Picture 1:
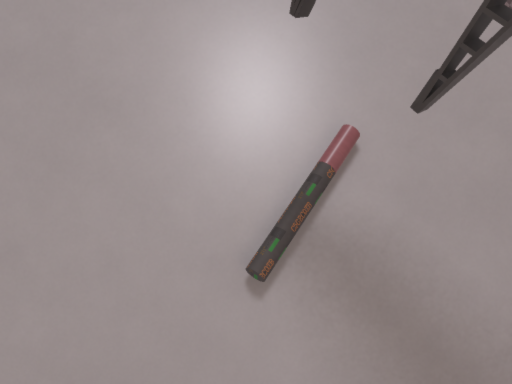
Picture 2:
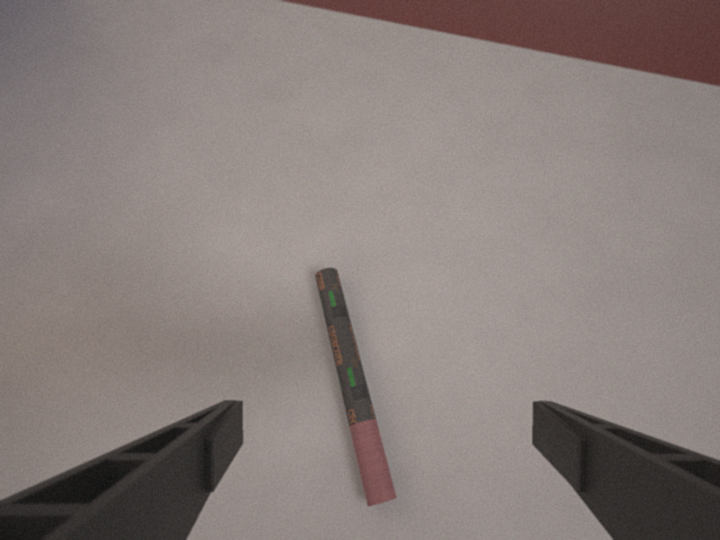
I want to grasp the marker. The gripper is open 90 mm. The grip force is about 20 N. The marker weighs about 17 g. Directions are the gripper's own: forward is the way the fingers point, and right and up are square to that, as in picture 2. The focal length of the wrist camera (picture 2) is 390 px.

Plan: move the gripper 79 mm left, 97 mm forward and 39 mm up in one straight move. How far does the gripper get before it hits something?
All the way

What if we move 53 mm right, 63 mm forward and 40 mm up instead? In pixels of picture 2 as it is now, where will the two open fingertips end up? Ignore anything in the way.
(395, 282) and (585, 282)

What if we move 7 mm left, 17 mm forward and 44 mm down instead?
(237, 525) and (489, 525)

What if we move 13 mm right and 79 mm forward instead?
(314, 357) and (488, 357)

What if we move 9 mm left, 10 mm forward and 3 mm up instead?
(224, 402) and (491, 402)
